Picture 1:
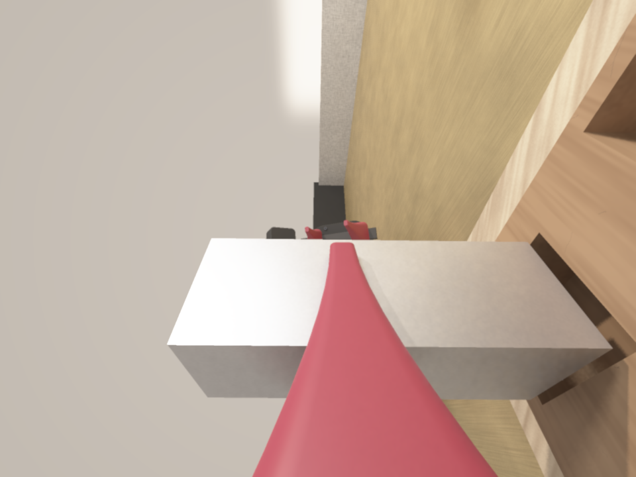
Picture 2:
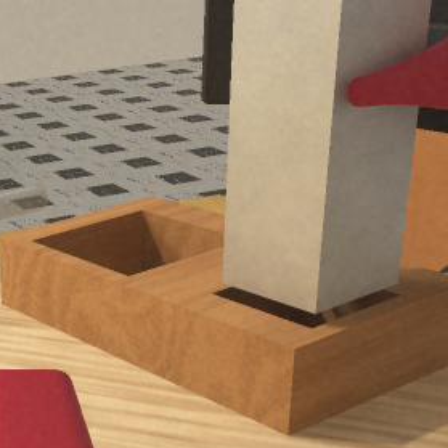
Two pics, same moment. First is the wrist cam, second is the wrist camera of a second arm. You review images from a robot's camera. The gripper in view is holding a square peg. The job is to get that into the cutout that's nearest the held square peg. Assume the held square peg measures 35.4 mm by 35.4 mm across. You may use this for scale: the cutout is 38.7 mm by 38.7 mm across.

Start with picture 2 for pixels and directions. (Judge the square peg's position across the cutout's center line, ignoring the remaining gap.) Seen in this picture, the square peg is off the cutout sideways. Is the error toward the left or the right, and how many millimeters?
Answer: Toward the right, 0.9 mm

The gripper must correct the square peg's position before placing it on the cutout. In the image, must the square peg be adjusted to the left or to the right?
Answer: To the left
